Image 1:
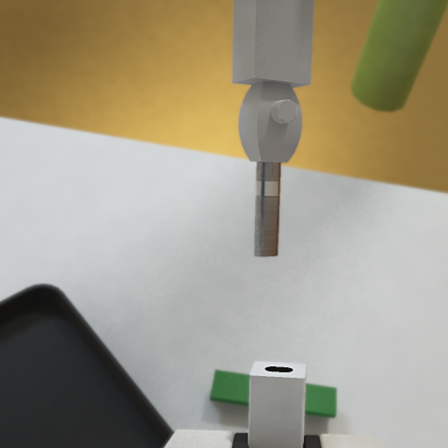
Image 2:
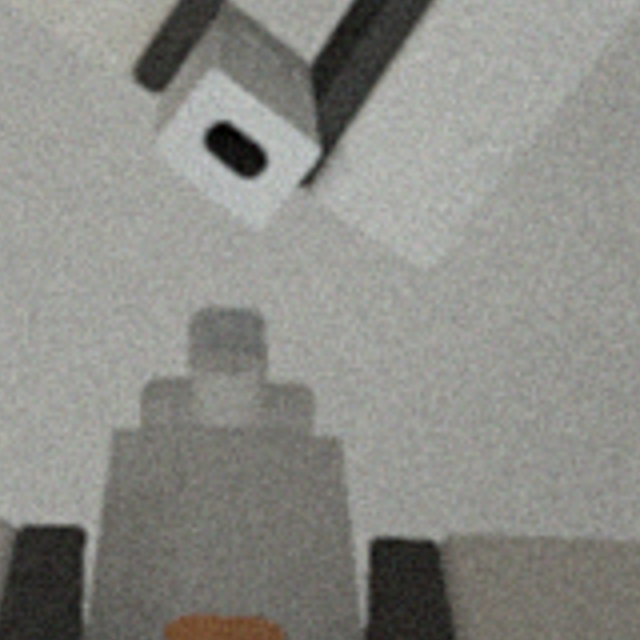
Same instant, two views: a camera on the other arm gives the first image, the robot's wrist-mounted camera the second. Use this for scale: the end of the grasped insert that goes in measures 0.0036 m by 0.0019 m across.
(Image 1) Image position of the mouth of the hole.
(278, 369)

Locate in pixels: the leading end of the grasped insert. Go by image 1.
(266, 255)

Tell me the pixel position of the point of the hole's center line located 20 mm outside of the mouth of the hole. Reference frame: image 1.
(283, 221)

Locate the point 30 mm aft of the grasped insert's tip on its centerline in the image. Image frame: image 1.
(272, 33)

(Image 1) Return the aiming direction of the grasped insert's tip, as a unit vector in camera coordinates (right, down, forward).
[-0.03, 0.99, 0.11]

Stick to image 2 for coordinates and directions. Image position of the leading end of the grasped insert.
(227, 325)

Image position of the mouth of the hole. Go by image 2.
(235, 150)

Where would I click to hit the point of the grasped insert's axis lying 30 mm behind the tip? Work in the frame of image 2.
(222, 587)

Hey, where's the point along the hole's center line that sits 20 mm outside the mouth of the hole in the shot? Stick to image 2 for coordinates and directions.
(234, 256)

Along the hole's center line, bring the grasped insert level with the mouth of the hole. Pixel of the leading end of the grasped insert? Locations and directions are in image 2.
(229, 239)

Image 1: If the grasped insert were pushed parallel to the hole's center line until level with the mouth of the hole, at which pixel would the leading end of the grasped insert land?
(263, 358)

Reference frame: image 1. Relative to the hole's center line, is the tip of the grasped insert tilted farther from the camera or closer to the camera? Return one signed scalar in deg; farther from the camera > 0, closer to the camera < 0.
0.0

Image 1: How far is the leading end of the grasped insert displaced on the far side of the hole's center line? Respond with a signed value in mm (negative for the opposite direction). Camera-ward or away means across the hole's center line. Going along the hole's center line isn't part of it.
4

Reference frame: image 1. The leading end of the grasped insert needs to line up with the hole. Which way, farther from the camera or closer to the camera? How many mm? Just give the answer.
Closer, 4 mm

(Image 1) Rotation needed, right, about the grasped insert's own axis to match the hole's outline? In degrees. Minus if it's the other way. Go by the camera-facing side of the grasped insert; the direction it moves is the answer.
-35.5
